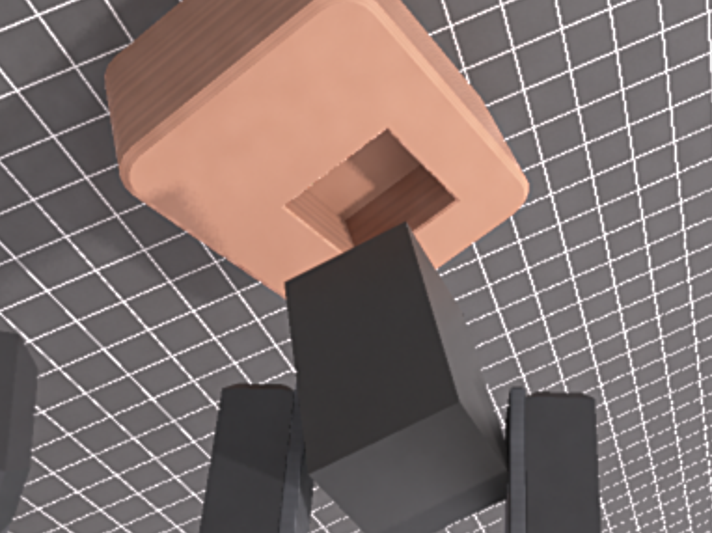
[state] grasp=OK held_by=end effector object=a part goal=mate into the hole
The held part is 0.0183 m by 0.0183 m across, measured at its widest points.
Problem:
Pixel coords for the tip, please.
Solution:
[376, 297]
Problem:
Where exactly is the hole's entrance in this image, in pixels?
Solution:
[374, 204]
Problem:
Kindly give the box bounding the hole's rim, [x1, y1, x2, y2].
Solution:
[284, 130, 457, 269]
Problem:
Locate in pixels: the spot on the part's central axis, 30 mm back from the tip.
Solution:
[413, 454]
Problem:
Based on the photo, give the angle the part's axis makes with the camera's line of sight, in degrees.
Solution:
39°
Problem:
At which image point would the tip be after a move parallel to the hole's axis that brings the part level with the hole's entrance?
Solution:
[328, 166]
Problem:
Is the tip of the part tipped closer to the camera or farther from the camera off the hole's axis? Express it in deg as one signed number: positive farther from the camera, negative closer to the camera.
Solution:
9
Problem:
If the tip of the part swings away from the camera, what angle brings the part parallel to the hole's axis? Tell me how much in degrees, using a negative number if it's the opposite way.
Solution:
-9
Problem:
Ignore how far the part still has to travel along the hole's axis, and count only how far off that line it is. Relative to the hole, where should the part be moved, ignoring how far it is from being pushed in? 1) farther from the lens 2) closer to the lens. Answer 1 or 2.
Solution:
1
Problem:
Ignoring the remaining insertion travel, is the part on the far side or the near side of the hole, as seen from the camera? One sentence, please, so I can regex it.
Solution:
It is on the near side.
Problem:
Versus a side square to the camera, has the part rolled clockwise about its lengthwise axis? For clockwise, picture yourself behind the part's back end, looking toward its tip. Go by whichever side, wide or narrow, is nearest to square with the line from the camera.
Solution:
no
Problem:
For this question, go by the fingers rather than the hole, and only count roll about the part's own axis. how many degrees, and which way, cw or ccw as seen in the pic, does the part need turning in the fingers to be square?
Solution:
26° cw
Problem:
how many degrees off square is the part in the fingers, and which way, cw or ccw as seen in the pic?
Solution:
26° ccw
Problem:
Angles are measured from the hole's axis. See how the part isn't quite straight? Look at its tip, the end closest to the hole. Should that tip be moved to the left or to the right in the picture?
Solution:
Left
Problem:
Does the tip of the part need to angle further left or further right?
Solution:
Further left
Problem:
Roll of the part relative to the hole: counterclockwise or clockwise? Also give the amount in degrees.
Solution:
clockwise, 11°
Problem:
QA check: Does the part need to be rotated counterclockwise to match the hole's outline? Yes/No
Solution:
Yes
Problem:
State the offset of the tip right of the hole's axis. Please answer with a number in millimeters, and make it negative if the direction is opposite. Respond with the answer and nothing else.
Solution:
-5
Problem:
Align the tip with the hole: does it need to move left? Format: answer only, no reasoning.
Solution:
no
